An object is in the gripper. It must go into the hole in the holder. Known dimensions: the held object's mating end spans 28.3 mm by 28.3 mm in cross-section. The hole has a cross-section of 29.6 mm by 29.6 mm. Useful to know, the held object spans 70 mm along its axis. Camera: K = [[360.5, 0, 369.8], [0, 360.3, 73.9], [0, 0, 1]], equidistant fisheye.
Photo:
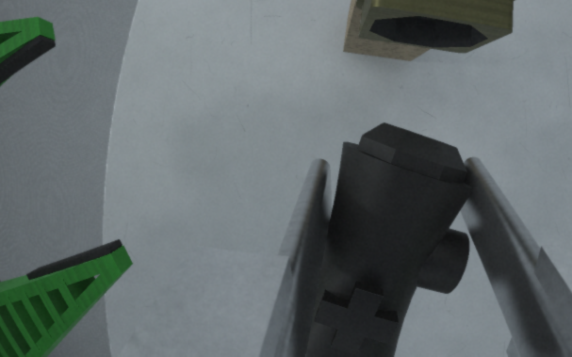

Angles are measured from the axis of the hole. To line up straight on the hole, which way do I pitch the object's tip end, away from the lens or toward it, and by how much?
Toward the lens, 3°

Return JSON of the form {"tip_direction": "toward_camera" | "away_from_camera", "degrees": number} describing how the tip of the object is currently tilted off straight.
{"tip_direction": "away_from_camera", "degrees": 3}

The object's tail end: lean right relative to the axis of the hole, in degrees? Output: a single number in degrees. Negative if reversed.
-13

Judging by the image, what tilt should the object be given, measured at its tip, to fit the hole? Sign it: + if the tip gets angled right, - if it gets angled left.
-13°

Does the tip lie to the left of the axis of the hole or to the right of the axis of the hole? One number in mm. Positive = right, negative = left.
0.5

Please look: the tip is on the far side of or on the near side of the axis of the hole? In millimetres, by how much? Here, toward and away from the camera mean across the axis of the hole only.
far side, 3.7 mm

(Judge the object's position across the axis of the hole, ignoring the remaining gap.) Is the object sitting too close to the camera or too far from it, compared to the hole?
Too far

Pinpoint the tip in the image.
x=419, y=134

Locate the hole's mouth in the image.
x=427, y=34

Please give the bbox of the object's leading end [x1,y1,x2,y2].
[383, 122, 455, 147]

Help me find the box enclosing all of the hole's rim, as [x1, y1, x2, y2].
[370, 16, 485, 47]

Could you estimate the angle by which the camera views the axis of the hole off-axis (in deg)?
76 degrees

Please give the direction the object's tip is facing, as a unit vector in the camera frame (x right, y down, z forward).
[0.34, -0.93, 0.13]

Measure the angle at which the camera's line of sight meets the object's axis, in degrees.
89 degrees

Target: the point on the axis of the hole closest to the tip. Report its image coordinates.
x=416, y=135

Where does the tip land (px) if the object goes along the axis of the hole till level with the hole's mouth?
x=429, y=37

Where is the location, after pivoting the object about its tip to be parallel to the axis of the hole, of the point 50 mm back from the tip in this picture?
x=394, y=304
